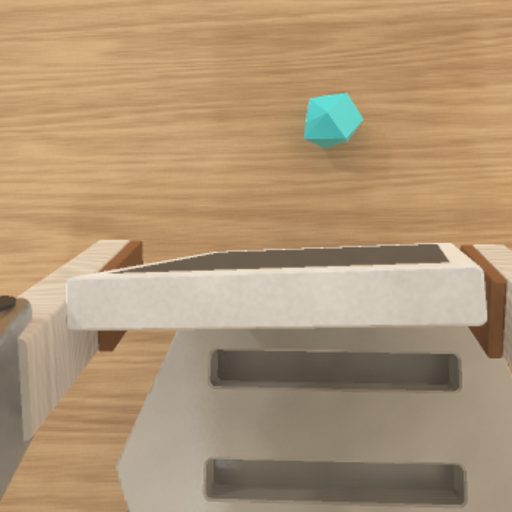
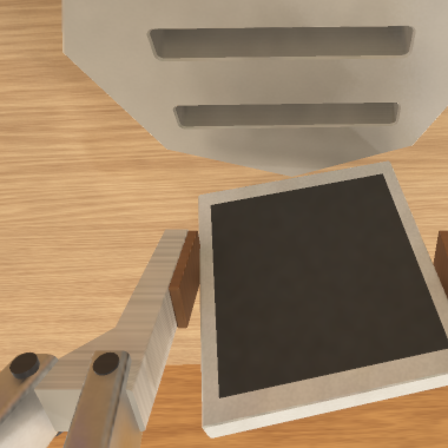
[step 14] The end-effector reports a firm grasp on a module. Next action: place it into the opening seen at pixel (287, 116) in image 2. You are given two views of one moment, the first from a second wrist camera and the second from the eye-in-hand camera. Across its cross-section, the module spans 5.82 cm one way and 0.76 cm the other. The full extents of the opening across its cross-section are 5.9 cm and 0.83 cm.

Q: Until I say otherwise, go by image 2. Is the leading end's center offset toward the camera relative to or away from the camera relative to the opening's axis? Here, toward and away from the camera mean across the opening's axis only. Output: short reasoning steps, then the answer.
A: Leading end at (296, 185), opening at (287, 116)
Gap along the axis ≈ 5.5 mm
Pushed straight in, it lands at (296, 170)
Its miss has a component of 53.9 px away from the camera
Scale that way ≈ 2.19 px/mm
Offset = 53.9 / 2.19 = 24.6 mm
Answer: away

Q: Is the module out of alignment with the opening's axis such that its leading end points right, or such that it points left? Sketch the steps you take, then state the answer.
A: Leading end at (296, 185)
50 mm back along its center line: (330, 342)
If it were straight, that would be at (295, 357)
The difference has a component of 33.9 px right
At about 4.24 px/mm, that's 33.9 / 4.24 = 8.0 mm
Its tail end leans asin(8.0 / 50) = 9° that way, so its leading end points left
Answer: left

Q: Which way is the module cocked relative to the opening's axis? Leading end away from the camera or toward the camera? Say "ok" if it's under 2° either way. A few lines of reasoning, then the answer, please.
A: If it were straight, the module would be seen about 56° from end-on
It's seen about 48° from end-on
Its tail end leans 56 - 48 = 8° toward the camera, so its leading end points away from the camera
Answer: away

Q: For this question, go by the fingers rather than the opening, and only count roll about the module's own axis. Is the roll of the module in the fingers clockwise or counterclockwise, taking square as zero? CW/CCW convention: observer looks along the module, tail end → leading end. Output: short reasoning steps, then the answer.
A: Across its leading end, its midline runs from (200, 202) to (389, 168)
Square in the fingers, that would run from (198, 198) to (389, 172)
So it's rolled about 3° counterclockwise
Answer: counterclockwise

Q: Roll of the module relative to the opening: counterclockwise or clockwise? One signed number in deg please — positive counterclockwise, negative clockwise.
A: 3

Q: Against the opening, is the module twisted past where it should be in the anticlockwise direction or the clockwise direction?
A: anticlockwise

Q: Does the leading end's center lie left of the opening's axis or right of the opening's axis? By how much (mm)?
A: right, 2.8 mm

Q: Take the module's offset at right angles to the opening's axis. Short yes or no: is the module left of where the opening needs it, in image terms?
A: No
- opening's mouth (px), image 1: (334, 370)
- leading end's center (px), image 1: (328, 263)
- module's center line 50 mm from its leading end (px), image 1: (282, 288)
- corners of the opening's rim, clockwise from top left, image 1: (211, 349), (458, 354), (460, 391), (209, 386)
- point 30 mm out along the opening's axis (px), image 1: (339, 388)
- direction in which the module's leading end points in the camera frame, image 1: [0.20, 0.09, 0.98]
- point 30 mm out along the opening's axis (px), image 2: (285, 212)
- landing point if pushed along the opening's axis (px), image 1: (327, 264)
